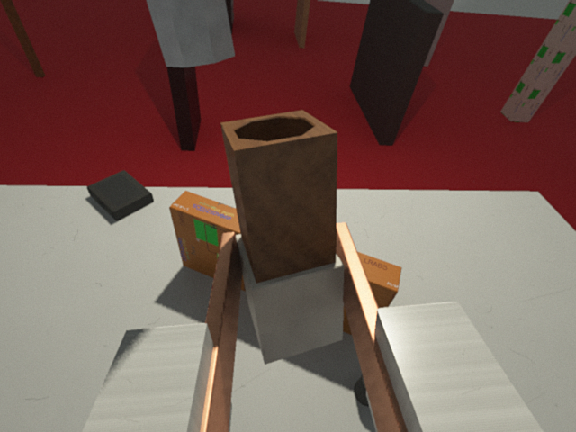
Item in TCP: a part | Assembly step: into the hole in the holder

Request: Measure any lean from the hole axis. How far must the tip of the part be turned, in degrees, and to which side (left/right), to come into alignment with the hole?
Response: 2.4 degrees, left
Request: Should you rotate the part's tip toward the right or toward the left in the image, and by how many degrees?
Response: Toward the left, 2.4°
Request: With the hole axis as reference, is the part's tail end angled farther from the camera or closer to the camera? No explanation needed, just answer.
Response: Closer
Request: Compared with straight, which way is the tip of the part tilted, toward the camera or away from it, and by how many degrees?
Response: Away from the camera, 5.3°
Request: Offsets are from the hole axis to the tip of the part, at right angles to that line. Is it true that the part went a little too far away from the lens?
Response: Yes
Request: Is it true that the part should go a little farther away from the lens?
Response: No
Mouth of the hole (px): [273, 127]
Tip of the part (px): [201, 58]
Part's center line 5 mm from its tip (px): [195, 30]
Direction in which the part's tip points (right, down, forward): [0.11, 0.79, 0.60]
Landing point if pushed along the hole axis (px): [213, 120]
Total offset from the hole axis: 16.6 mm
